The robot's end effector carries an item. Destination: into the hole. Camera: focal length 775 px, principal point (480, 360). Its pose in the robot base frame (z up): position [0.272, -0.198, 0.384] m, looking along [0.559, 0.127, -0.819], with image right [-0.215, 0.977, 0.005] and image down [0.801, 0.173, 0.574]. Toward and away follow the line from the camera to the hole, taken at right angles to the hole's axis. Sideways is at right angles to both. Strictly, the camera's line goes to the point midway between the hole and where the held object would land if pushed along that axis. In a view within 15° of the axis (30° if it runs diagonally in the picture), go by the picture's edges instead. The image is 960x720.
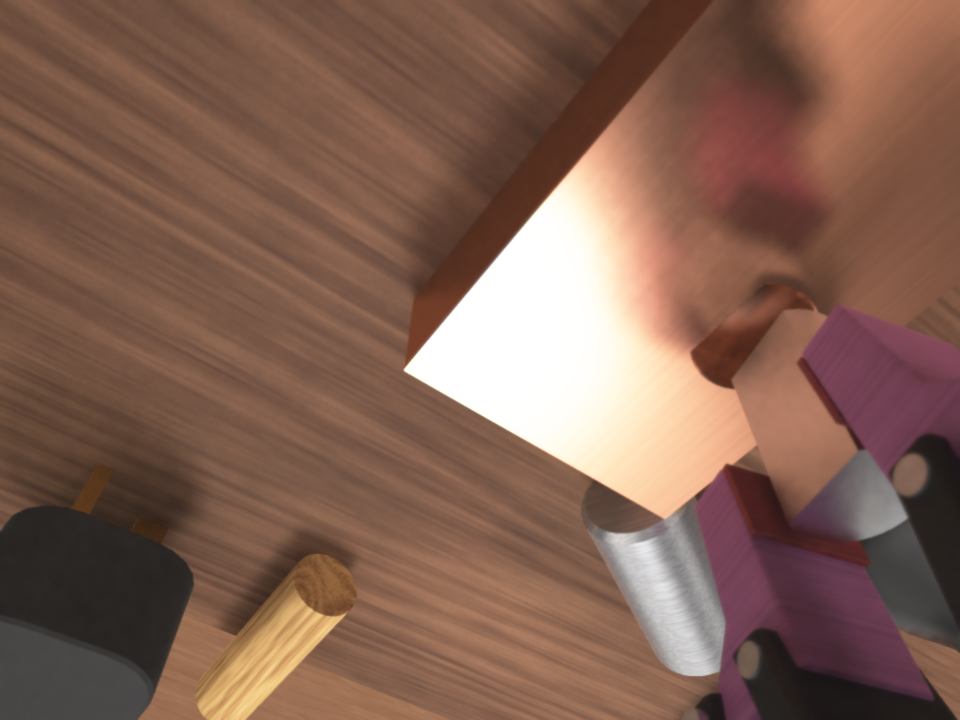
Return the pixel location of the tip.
(783, 355)
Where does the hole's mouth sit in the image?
(754, 339)
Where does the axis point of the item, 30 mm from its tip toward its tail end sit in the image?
(848, 484)
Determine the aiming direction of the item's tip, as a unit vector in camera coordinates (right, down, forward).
[0.00, -0.62, 0.78]
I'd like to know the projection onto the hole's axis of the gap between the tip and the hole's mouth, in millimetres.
5.7 mm
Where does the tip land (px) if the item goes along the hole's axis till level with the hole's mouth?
(773, 337)
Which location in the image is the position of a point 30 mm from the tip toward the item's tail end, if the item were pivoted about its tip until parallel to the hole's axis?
(852, 475)
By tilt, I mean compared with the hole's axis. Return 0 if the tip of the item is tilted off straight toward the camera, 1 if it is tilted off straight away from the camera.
0
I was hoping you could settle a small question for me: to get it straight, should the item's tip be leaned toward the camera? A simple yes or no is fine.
No
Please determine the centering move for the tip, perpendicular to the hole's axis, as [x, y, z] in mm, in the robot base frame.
[1.1, -3.2, 0.0]
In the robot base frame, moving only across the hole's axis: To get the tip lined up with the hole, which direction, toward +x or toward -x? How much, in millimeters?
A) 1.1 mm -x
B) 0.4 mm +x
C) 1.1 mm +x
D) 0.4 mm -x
C
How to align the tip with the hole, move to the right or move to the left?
Left
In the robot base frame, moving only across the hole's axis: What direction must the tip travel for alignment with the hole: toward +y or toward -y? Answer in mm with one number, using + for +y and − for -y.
-3.2
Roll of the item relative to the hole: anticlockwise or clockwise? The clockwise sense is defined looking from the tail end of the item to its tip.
Anticlockwise
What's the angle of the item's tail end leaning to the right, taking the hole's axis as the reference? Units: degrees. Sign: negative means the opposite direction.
-2.1
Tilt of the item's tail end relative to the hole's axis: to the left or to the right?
Left
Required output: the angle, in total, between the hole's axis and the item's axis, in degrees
3.4°
